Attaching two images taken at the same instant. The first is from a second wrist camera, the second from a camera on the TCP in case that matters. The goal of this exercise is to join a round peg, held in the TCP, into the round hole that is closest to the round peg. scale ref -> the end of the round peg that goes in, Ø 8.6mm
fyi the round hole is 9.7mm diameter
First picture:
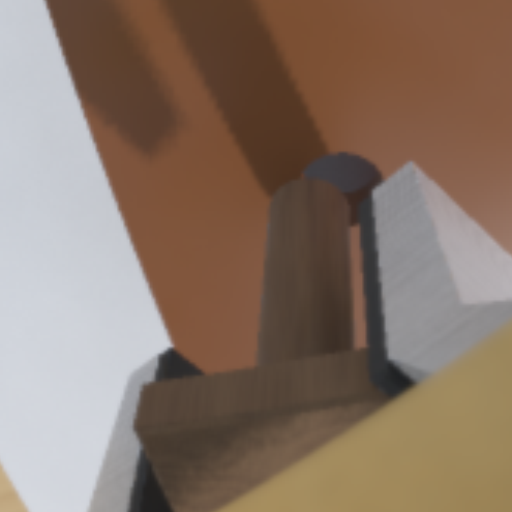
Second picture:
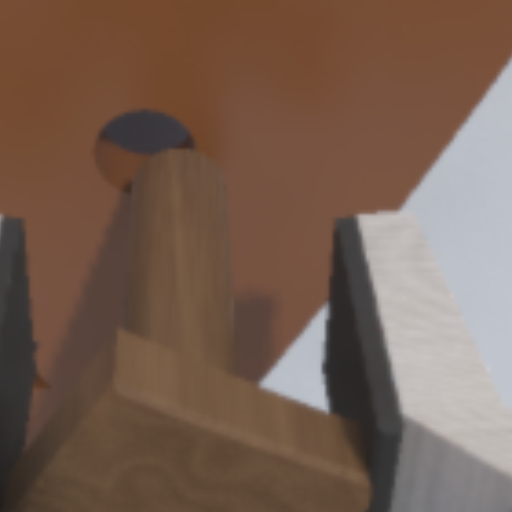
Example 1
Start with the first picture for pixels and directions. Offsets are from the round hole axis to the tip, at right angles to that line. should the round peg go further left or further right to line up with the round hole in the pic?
further right

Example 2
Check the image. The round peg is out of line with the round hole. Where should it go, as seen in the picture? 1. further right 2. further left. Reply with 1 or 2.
1

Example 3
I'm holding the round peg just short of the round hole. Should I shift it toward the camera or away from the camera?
I should shift it toward the camera.

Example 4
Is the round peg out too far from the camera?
Yes
